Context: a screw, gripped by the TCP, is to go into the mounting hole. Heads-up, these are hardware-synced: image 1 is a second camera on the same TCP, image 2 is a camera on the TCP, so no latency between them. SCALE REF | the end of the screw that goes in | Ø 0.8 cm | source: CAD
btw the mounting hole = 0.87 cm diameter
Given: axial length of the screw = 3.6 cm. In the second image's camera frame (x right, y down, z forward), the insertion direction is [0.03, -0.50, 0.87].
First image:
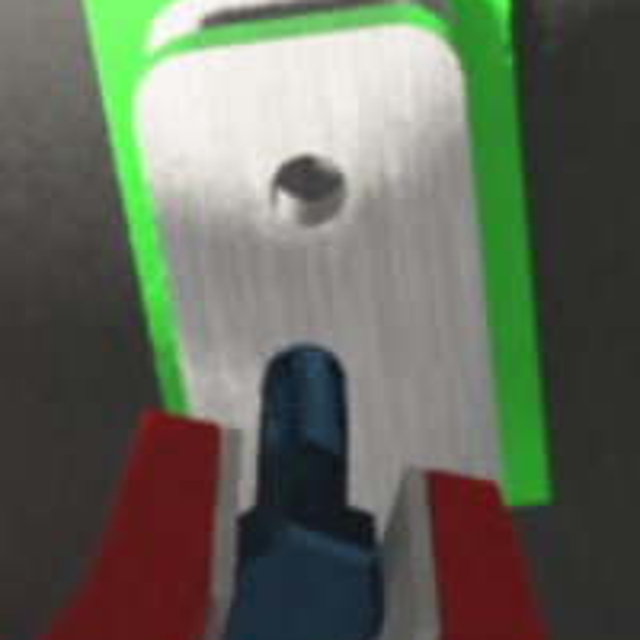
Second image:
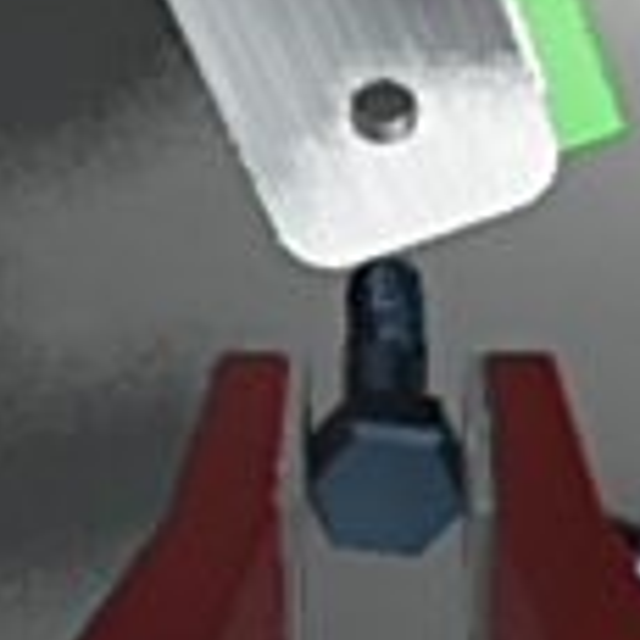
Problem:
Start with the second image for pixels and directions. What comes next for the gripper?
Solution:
It's lined up and straight, so push it straight in.
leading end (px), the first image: (304, 379)
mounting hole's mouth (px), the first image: (308, 190)
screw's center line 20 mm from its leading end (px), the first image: (302, 496)
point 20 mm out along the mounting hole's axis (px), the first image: (308, 267)
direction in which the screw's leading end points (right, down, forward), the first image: [0.03, -0.49, 0.87]
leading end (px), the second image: (384, 286)
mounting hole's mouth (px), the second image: (383, 112)
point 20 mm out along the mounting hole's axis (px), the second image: (382, 183)
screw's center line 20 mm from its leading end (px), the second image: (385, 393)
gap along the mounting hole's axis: 44.1 mm
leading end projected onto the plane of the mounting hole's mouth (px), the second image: (386, 113)
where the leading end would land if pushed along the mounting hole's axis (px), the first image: (305, 190)
